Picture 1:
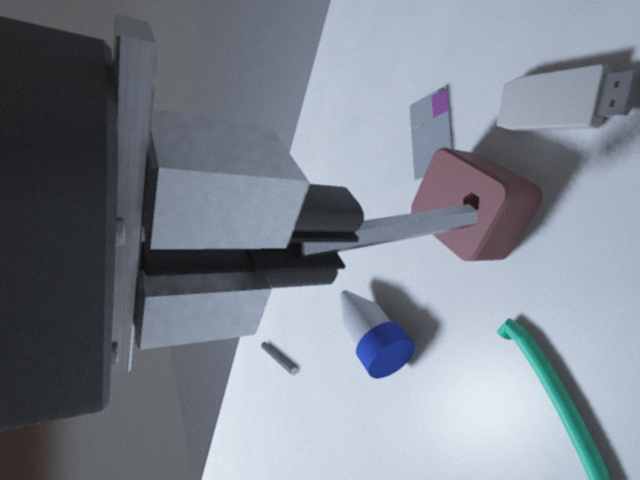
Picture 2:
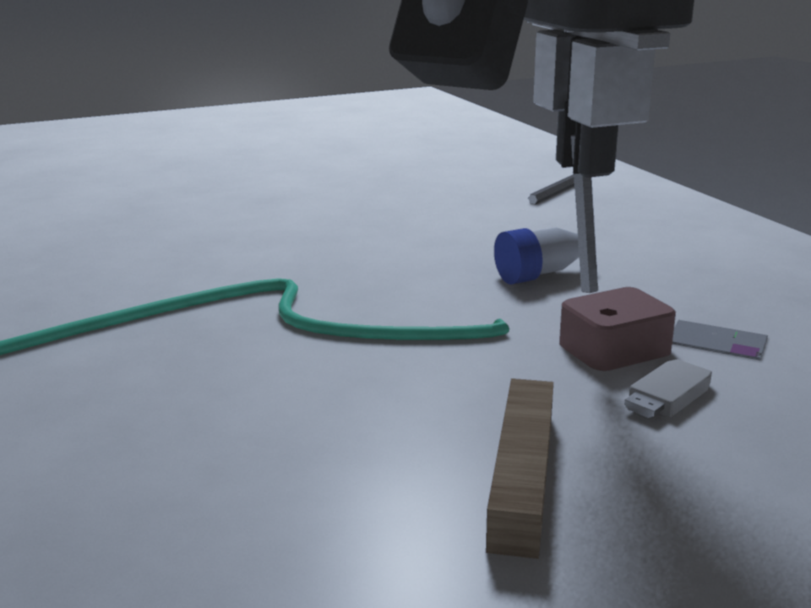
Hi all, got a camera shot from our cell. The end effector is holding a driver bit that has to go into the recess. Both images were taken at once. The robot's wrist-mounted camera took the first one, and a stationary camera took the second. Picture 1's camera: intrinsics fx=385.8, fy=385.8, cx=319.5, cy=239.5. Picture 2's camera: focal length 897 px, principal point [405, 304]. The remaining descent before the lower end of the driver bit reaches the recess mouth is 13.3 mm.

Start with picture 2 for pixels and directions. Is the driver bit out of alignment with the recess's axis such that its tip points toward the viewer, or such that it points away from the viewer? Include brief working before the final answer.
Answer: Tip at [590, 290]
50 mm back along its center line: [583, 183]
If it were straight, that would be at [597, 185]
The difference has a component of 2.6 px away from the viewer
At about 0.63 px/mm, that's 2.6 / 0.63 = 4.1 mm
Its back end leans asin(4.1 / 50) = 5° that way, so its tip points toward the viewer
So: toward
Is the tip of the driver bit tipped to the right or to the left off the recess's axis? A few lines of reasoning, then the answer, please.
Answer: Tip at [590, 290]
50 mm back along its center line: [583, 183]
If it were straight, that would be at [597, 185]
The difference has a component of 14.9 px to the left
At about 2.3 px/mm, that's 14.9 / 2.3 = 6.5 mm
Its back end leans asin(6.5 / 50) = 7° that way, so its tip points to the right
So: right
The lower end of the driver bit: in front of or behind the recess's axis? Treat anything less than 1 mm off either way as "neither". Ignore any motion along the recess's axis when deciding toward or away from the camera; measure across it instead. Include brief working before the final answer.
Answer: Picture 2: tip at [590, 290], recess at [608, 312]
Picture 1: tip at [469, 215], recess at [471, 203]
Let g be the gap along the axis, d the offset away from picture 2's camera, and s the offset to the right in picture 2
s ≈ -9.2 mm
In picture 2 it looks 9.2 mm out along the axis: 0.92 g + 0.4 d = 9.2
In picture 1 it looks 4.7 mm across the axis (down is positive): 0.46 d - 0.89 s = 4.7
Solving: g = 13.3 mm, d = -7.6 mm
So: in front
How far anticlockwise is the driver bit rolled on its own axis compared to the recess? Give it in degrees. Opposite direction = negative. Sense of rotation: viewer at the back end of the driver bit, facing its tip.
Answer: -6
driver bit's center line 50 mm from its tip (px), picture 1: [360, 234]
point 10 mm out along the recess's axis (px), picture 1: [454, 202]
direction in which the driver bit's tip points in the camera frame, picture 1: [0.87, -0.15, 0.47]
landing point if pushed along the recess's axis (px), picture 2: [588, 317]
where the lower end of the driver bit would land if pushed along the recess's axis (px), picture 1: [492, 217]
